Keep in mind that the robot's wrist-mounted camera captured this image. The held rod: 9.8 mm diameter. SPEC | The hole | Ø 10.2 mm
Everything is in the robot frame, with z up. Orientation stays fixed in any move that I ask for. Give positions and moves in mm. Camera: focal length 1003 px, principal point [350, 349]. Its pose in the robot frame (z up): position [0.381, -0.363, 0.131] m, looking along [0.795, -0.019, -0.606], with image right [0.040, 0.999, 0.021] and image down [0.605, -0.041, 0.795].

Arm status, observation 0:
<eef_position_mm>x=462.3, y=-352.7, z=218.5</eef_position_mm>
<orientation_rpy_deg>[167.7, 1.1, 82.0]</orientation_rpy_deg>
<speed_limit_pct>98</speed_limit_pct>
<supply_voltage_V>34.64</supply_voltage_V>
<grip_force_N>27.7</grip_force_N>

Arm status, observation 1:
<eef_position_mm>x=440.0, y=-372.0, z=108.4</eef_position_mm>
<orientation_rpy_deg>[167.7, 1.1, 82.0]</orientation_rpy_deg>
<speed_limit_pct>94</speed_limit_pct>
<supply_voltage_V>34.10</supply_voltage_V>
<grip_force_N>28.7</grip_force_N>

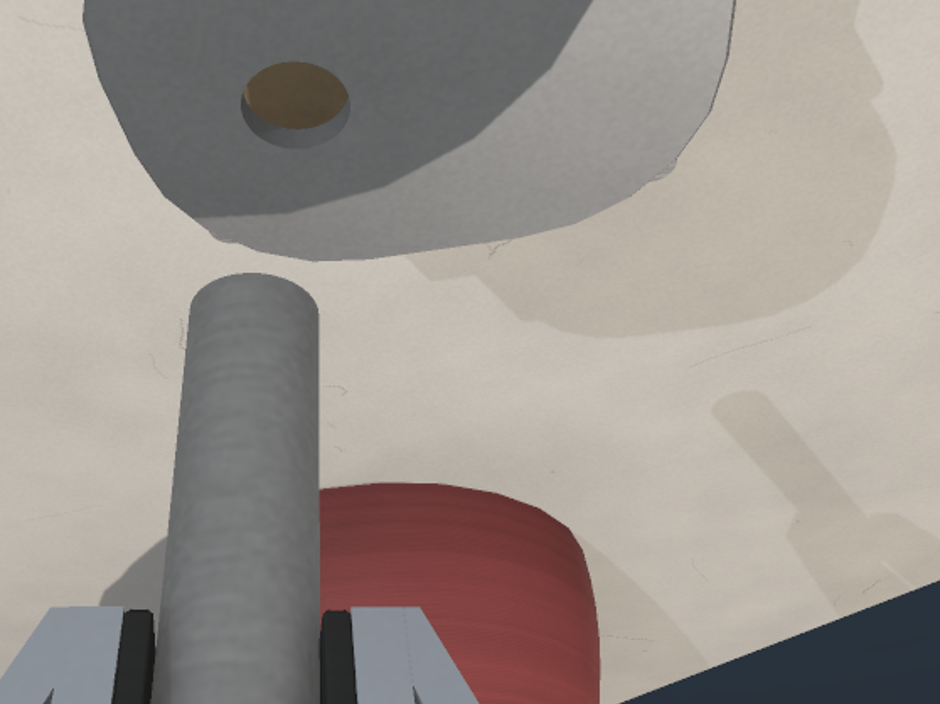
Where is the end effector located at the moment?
x=440.0, y=-372.0, z=108.4

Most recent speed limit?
94%

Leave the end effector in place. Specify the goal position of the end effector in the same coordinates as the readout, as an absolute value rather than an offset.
x=440.0, y=-372.0, z=108.4

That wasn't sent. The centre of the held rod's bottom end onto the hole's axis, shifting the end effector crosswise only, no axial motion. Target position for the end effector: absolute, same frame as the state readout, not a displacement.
x=441.7, y=-369.3, z=108.4
